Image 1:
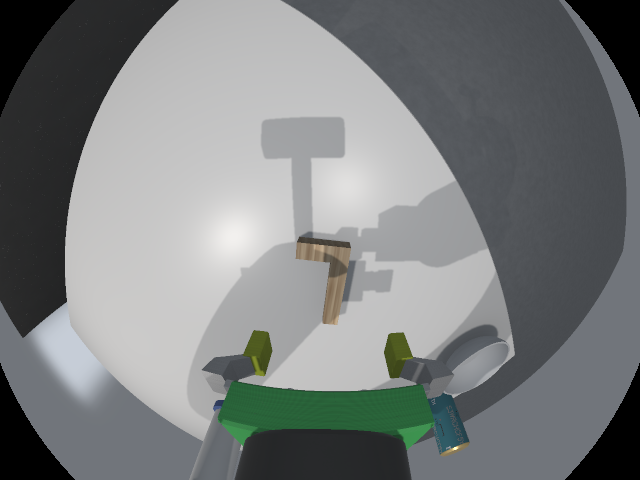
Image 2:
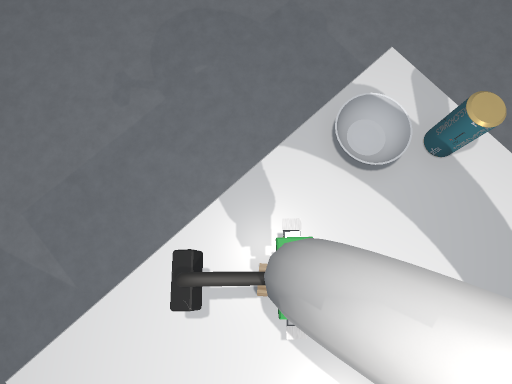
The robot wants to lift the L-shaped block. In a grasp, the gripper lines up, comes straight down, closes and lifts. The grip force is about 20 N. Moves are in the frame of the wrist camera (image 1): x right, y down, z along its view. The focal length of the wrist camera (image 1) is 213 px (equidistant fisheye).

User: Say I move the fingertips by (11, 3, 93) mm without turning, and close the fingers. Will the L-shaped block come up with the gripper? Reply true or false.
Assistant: true

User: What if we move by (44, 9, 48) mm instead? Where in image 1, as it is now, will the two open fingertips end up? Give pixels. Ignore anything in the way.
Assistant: (330, 328) and (413, 324)

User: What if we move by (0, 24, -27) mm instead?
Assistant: (265, 391) and (393, 393)
